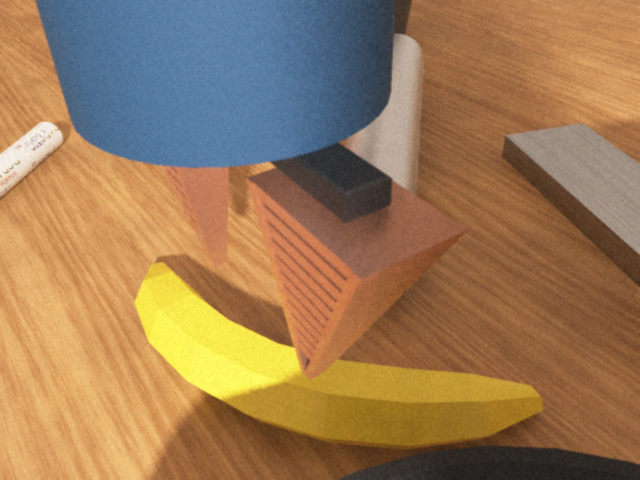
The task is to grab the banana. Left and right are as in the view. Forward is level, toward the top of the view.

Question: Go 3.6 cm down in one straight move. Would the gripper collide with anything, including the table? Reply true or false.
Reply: true
